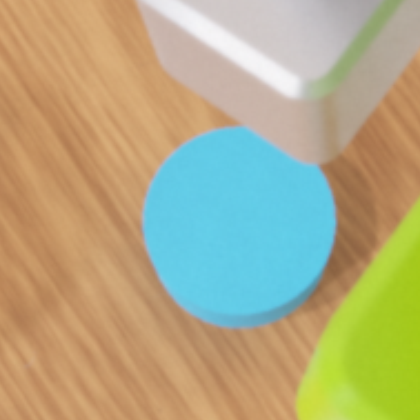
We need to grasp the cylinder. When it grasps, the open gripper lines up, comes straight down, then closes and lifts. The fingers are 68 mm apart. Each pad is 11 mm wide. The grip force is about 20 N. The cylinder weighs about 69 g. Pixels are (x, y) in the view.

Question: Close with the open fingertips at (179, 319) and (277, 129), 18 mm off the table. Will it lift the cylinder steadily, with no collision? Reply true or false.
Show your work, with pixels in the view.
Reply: Way in: clear.
The fingers overlap it by 11 mm from their tips.
Width at the pads: 57 mm
Once gripped, the pads press on it head-on.
Weight: about 69 g
Center of mass: (239, 230), 4 mm horizontally from the middle of where it's gripped
The pads can hold that.
Answer: true
